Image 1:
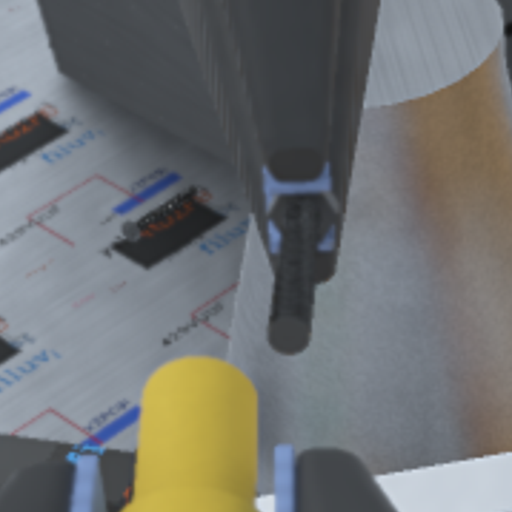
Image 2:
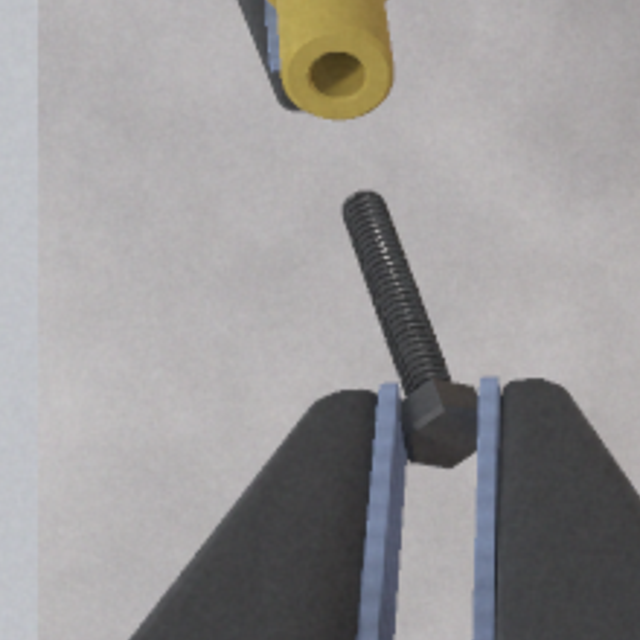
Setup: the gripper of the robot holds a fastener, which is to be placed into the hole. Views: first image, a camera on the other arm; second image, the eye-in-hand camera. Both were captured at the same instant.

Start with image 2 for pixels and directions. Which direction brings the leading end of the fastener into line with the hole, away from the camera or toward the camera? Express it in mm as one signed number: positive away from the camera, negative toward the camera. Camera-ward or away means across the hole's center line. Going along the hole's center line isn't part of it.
-5.6
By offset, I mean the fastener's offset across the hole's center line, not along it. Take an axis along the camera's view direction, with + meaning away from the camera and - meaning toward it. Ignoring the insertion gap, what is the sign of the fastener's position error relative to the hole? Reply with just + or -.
+
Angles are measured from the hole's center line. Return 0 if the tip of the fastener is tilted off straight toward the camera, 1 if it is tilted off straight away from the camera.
0
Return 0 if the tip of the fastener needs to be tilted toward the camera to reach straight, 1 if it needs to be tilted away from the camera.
1
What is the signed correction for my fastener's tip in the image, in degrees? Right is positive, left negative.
8°
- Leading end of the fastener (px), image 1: (288, 337)
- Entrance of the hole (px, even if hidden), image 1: (200, 398)
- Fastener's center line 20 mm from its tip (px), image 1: (302, 219)
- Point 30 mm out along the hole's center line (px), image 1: (212, 164)
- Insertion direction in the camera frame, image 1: [0.13, 0.64, -0.76]
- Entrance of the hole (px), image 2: (338, 76)
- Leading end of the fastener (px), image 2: (363, 206)
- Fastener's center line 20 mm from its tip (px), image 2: (434, 404)
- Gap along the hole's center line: 7.1 mm
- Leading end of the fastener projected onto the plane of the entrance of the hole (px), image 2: (356, 146)
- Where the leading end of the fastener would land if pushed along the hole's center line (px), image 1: (288, 399)
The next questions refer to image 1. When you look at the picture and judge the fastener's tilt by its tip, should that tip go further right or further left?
The tip should go further right.
